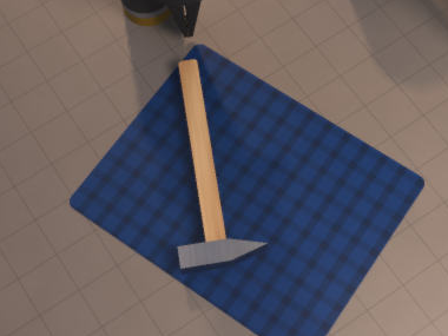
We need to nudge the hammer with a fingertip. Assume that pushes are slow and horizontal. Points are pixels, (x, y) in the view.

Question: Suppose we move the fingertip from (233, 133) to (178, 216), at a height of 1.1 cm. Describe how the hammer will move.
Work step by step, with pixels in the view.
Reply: In the view, it goes mostly down.
The center of mass is at (213, 240).
The push's line passes left of the center of mass.
Pushing down, left of the center of mass, turns it counterclockwise.
Answer: It slides, and turns counterclockwise by about 50° (seen from above).
